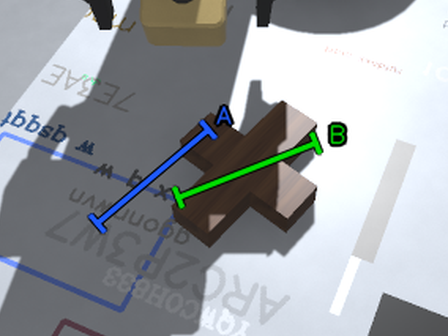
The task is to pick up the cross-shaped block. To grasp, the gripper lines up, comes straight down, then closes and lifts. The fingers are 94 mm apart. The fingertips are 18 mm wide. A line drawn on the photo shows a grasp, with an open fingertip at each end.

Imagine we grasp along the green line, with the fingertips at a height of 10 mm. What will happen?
A finger hits the cross-shaped block on the way in.
